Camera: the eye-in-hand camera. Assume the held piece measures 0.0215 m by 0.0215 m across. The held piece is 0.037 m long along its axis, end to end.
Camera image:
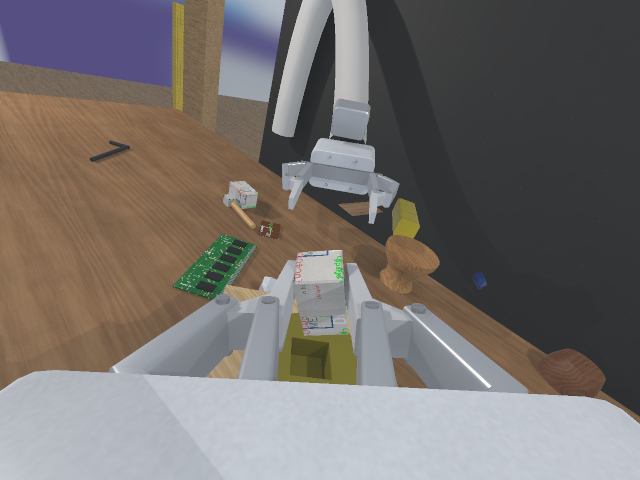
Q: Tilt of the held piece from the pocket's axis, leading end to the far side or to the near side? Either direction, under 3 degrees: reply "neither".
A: far side
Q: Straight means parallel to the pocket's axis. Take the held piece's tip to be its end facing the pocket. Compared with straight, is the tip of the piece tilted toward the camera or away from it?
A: The tip is tilted 11° away from the camera.
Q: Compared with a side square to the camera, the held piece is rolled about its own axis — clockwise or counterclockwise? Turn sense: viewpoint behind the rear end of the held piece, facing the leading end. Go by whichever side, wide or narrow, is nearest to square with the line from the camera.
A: clockwise
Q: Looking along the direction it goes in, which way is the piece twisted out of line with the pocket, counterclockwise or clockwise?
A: It's twisted 4° clockwise out of line.
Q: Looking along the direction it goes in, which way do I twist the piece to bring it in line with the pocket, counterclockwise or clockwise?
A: Twist it 4° counterclockwise.
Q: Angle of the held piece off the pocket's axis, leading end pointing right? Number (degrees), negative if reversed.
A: +20
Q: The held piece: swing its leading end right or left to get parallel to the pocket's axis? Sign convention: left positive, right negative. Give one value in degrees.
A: +20
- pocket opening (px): [310, 357]
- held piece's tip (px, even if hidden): [326, 318]
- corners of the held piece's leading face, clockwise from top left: [309, 304], [344, 302], [346, 333], [306, 335]
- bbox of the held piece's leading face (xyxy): [306, 302, 346, 335]
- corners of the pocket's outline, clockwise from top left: [291, 337], [329, 342], [332, 380], [289, 375]
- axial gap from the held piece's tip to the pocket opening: 35.9 mm
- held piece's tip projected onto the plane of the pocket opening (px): [308, 357]
